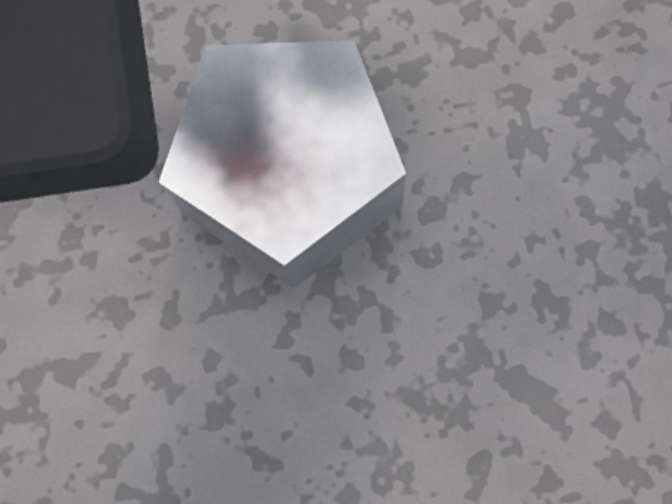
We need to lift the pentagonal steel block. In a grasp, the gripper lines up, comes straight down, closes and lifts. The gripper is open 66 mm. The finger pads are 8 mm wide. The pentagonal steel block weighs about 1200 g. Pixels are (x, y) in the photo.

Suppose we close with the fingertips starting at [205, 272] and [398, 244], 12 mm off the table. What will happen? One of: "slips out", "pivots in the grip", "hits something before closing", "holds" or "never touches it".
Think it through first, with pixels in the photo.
Way in: clear.
The fingers overlap it by 26 mm from their tips.
They meet a corner or a slope.
That's too steep for friction to hold.
Answer: slips out
